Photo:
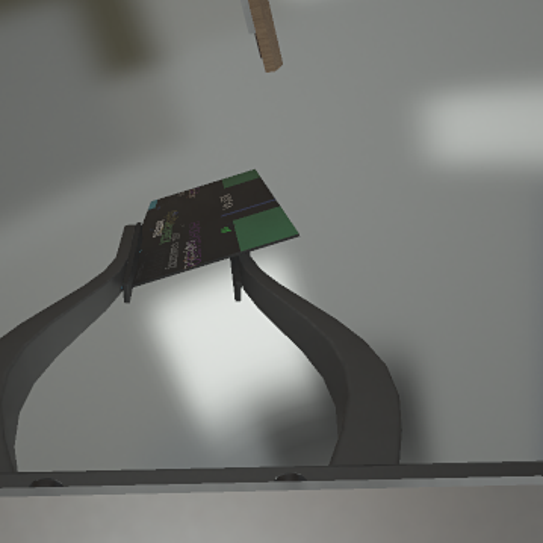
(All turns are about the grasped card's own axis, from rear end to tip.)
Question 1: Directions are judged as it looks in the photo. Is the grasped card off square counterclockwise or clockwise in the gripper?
Counterclockwise
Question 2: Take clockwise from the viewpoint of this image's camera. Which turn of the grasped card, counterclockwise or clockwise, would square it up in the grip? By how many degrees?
Clockwise, 17°
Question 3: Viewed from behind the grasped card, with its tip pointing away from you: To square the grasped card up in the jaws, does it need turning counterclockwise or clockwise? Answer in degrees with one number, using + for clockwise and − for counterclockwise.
17
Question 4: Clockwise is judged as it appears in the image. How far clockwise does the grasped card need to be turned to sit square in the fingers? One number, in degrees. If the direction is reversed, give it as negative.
17
